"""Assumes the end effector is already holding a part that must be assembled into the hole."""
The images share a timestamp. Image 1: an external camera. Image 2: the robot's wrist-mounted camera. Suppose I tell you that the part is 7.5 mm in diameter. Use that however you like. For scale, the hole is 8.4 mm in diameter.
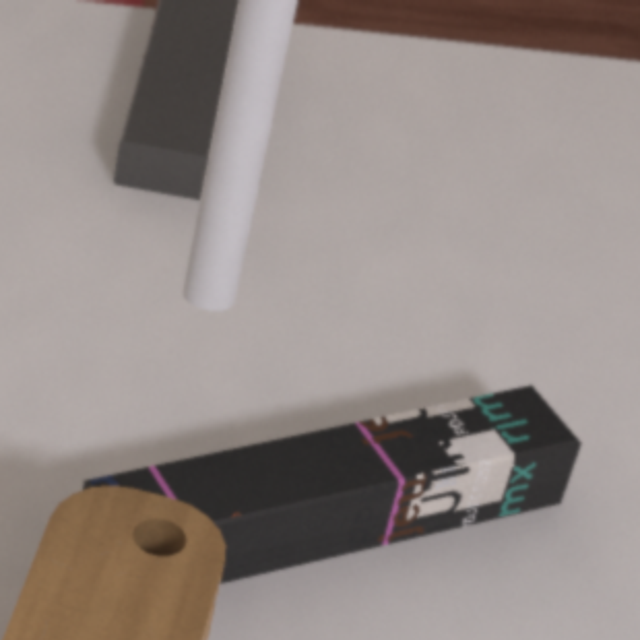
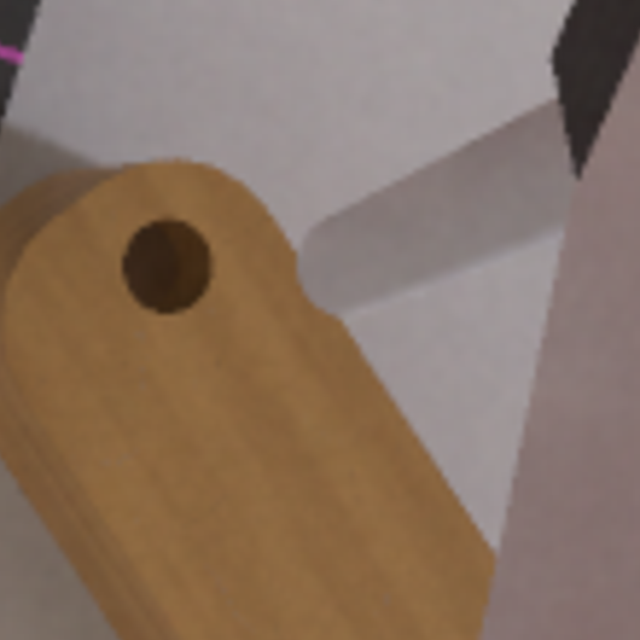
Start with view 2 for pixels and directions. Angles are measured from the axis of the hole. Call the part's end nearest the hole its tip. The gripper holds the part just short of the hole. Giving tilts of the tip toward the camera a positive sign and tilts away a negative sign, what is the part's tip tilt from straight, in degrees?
-5°
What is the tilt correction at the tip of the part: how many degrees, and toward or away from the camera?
5° toward the camera
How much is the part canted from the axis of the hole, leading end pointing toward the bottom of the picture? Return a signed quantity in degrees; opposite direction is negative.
6
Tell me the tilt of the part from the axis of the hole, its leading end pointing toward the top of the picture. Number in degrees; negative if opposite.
-6
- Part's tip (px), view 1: [208, 297]
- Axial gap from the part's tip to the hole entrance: 47.1 mm
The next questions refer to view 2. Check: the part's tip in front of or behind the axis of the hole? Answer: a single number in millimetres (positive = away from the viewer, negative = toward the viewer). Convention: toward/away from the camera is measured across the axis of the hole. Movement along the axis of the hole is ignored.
0.6
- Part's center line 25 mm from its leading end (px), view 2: [437, 224]
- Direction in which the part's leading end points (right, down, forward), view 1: [-0.12, 0.82, 0.56]
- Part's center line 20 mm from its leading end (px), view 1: [234, 169]
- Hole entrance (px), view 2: [167, 266]
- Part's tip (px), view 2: [345, 265]
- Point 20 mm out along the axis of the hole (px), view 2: [232, 267]
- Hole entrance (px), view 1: [159, 537]
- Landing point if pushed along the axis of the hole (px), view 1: [163, 538]
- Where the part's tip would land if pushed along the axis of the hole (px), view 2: [174, 263]
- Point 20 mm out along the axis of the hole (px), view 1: [177, 440]
